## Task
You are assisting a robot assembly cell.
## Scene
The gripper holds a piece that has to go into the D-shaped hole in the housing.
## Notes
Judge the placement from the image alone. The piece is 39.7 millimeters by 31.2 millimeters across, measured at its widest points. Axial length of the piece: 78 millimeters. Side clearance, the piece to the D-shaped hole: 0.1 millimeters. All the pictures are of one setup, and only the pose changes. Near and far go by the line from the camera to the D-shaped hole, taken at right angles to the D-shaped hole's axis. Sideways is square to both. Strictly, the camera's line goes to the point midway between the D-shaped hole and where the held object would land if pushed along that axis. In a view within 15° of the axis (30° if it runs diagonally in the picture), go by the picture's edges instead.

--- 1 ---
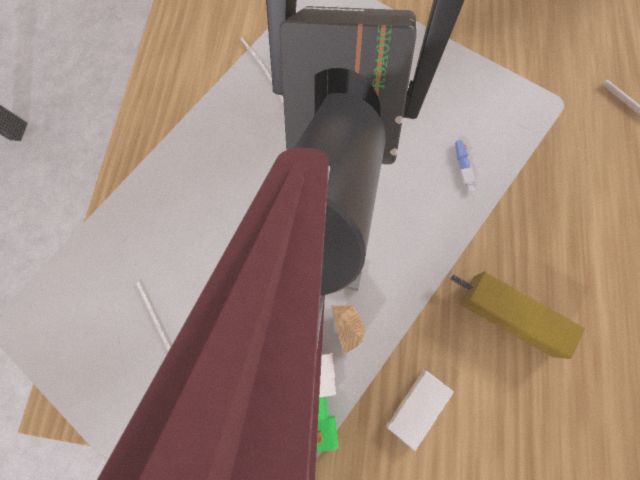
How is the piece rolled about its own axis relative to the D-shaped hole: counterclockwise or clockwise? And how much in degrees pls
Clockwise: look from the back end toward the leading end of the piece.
17 degrees clockwise
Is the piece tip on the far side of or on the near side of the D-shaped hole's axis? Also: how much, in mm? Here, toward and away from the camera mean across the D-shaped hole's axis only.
3.2 mm to the far side
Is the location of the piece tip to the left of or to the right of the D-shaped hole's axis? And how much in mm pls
5.2 mm right
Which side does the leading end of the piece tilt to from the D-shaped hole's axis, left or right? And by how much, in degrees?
1 degree right

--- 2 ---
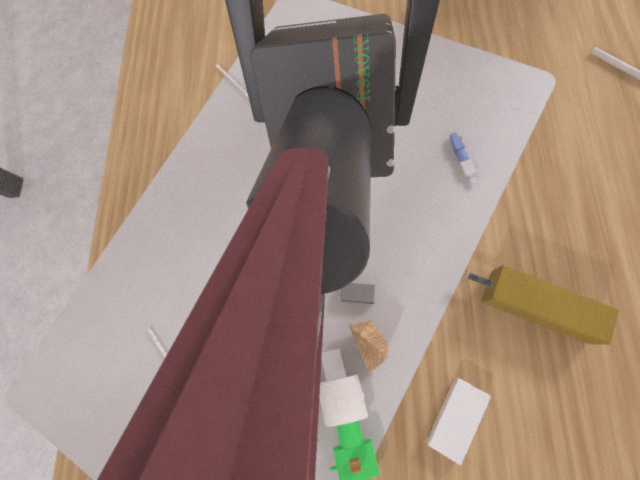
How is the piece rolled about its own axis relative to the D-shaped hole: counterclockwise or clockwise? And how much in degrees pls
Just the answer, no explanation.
0 degrees
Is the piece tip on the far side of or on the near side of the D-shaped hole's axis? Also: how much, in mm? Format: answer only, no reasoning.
0.0 mm
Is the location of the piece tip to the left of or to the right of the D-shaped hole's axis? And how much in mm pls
0.1 mm right
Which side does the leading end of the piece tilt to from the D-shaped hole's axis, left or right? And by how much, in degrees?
0 degrees

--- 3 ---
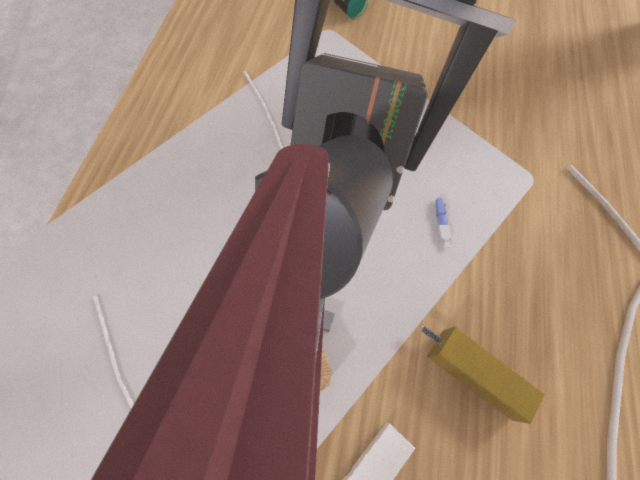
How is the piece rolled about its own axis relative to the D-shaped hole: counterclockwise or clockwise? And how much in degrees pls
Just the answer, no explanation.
8 degrees counterclockwise
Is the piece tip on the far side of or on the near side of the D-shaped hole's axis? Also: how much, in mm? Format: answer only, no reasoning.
5.6 mm to the far side
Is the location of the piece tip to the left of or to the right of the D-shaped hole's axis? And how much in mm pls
7.2 mm right
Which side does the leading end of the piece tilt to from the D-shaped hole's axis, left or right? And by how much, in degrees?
8 degrees right

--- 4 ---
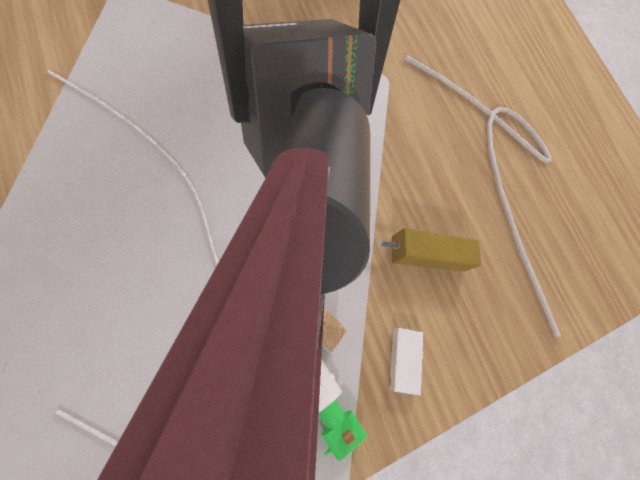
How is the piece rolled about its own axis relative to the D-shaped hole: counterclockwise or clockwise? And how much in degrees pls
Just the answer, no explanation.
5 degrees clockwise
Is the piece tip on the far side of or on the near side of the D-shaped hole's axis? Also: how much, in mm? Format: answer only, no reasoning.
2.3 mm to the near side
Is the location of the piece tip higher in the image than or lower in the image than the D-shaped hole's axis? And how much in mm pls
0.9 mm higher
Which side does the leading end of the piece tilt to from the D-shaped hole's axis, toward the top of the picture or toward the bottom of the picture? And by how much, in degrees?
21 degrees up

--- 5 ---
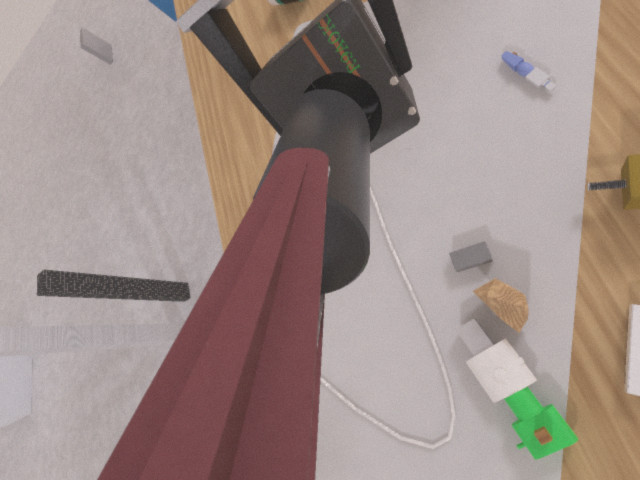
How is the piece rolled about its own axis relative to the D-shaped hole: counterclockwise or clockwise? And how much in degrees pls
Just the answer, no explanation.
38 degrees clockwise
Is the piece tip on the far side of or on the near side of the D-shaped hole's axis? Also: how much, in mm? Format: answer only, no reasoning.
2.7 mm to the far side
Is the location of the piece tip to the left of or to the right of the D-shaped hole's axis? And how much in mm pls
5.1 mm left
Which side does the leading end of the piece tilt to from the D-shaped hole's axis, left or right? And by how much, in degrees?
0 degrees

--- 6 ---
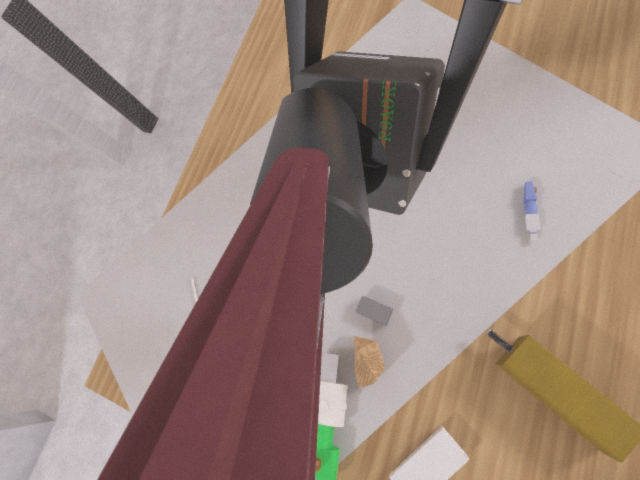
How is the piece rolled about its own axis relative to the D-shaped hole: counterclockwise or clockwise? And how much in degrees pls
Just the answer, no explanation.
2 degrees counterclockwise
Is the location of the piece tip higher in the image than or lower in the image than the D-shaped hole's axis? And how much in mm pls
19.3 mm higher
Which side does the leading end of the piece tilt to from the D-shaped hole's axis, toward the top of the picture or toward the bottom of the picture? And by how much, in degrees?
19 degrees up

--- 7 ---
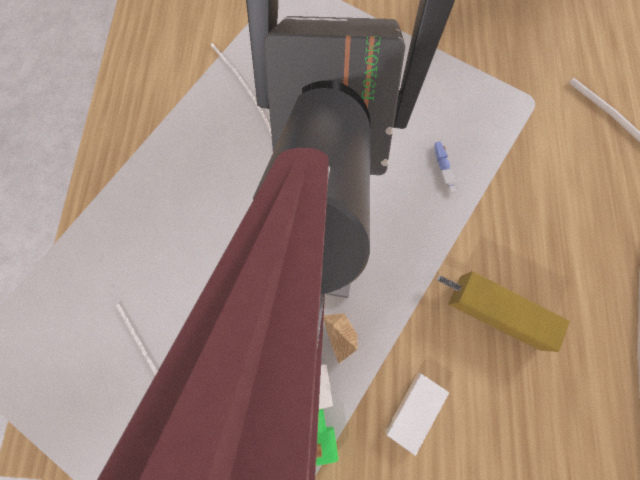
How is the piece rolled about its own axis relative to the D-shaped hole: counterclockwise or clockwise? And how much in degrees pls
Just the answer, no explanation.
0 degrees
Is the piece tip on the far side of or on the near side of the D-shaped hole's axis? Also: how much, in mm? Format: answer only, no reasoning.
0.0 mm
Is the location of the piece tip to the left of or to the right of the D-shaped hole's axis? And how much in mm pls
0.0 mm
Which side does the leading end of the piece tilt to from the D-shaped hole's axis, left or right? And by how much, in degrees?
0 degrees

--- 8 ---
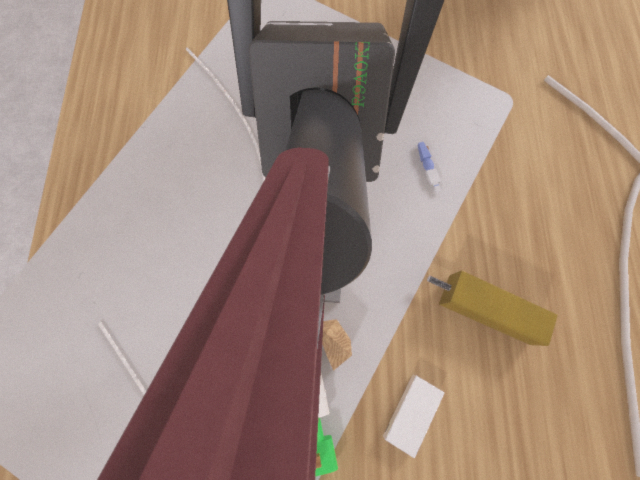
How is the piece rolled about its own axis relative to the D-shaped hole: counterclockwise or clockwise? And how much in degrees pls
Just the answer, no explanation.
18 degrees clockwise
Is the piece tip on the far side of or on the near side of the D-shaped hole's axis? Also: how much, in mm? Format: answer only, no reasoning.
0.0 mm
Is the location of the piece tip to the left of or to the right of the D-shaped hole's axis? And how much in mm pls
0.1 mm right
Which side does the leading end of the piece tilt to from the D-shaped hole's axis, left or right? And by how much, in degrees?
1 degree right
